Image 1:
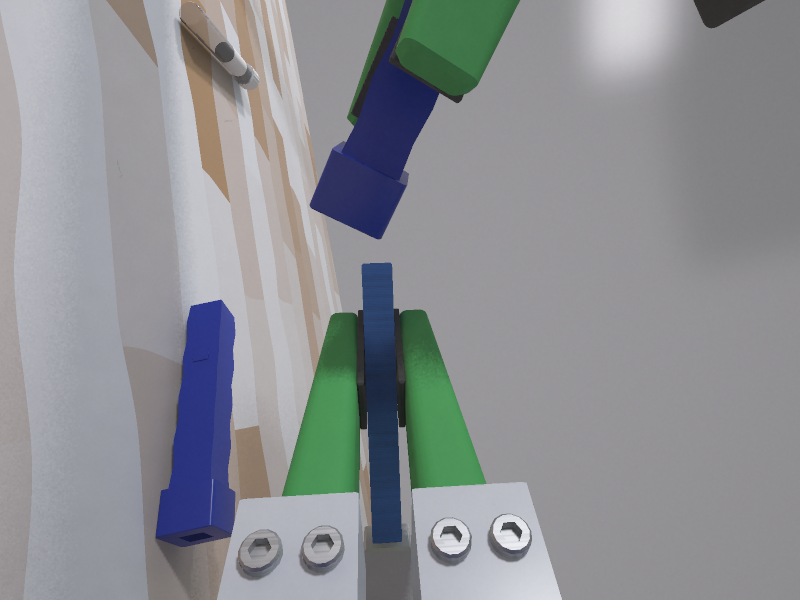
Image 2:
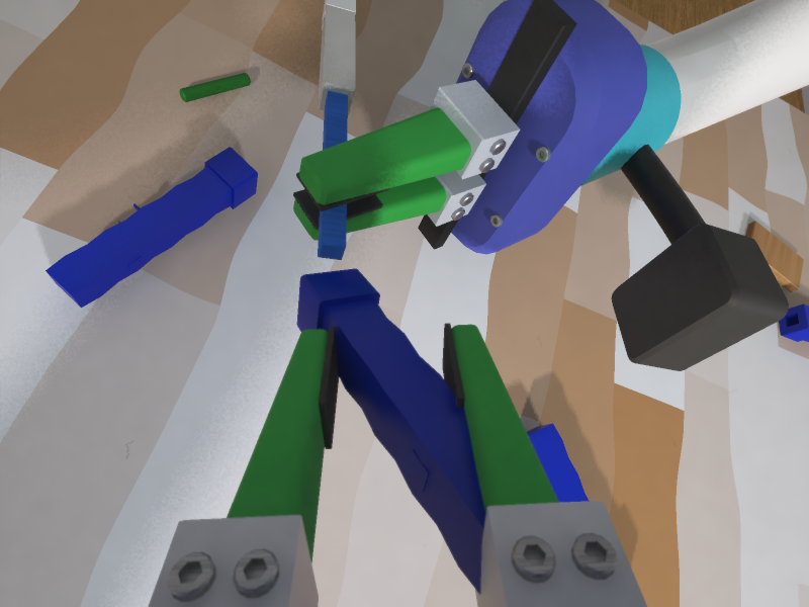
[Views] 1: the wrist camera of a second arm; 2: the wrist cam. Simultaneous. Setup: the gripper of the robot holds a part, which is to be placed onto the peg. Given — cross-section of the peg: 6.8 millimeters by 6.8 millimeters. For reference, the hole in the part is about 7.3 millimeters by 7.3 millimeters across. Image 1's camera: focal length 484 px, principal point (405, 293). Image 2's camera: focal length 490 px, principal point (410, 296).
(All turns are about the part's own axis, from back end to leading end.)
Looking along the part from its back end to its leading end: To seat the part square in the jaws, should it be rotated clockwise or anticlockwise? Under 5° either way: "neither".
anticlockwise
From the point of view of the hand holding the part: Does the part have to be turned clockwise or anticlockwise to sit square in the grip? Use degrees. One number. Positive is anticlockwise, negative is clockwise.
12
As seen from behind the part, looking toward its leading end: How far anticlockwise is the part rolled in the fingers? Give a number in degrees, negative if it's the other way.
-12
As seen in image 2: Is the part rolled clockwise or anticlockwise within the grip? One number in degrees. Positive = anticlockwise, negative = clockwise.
-12
